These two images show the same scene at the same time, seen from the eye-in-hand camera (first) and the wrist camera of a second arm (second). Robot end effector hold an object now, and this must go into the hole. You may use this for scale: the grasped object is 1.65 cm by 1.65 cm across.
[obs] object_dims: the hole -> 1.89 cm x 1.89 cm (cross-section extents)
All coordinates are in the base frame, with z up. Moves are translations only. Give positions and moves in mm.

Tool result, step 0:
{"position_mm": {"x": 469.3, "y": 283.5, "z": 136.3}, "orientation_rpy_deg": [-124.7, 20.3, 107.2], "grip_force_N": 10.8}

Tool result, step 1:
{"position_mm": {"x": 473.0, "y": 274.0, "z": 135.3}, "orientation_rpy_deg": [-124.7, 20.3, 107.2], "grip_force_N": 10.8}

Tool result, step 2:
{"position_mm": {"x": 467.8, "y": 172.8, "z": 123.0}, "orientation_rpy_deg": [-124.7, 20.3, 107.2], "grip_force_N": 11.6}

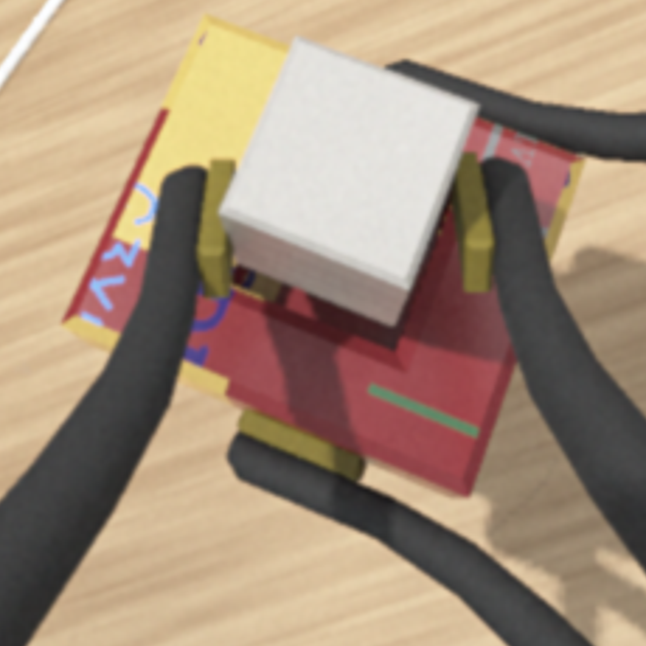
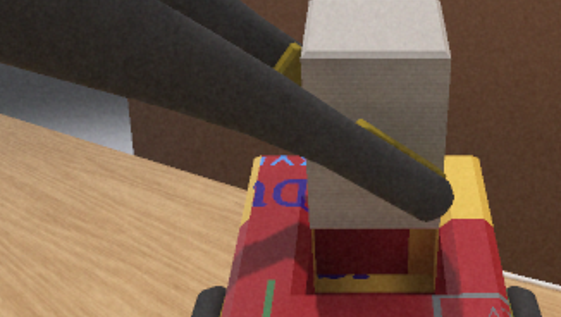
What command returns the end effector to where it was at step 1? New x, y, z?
{"x": 473.0, "y": 274.0, "z": 135.3}
